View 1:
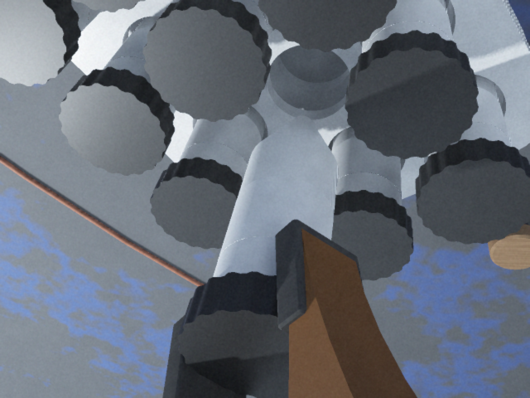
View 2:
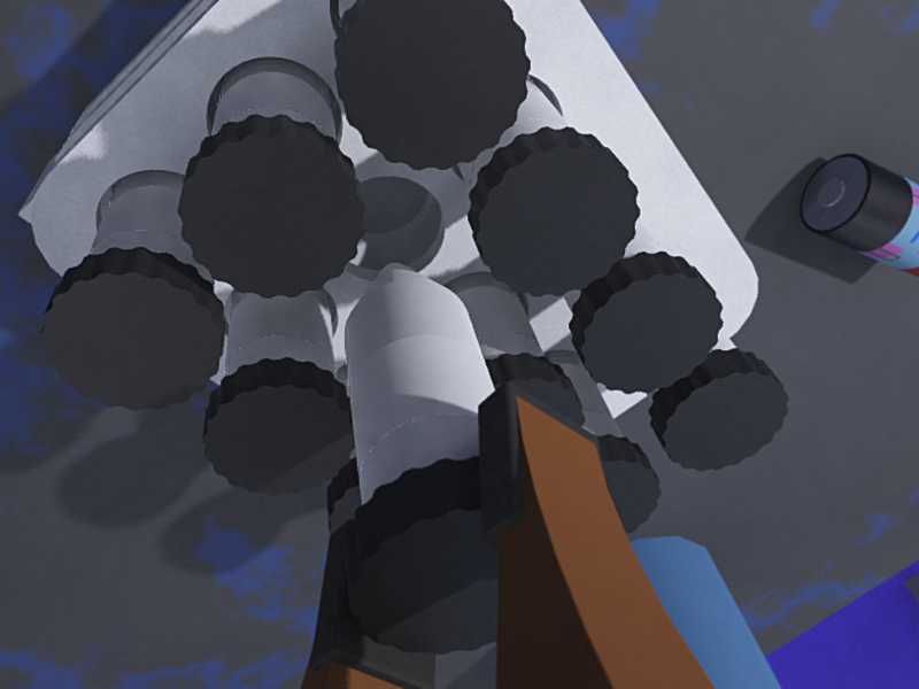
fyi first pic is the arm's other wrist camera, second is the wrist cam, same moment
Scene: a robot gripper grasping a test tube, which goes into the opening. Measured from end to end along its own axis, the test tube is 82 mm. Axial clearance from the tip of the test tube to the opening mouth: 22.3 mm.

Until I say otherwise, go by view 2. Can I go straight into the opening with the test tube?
Yes. It's lined up and straight, so push it straight in.
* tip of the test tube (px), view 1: [302, 124]
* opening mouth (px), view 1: [308, 84]
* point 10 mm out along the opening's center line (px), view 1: [305, 99]
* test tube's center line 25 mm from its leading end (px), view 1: [292, 175]
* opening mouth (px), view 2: [386, 231]
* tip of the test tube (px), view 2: [394, 275]
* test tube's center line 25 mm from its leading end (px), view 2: [409, 341]
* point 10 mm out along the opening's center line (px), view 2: [391, 251]
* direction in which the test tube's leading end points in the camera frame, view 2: [-0.18, -0.58, 0.79]
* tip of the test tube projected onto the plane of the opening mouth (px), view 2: [383, 227]
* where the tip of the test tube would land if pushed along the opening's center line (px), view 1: [310, 87]
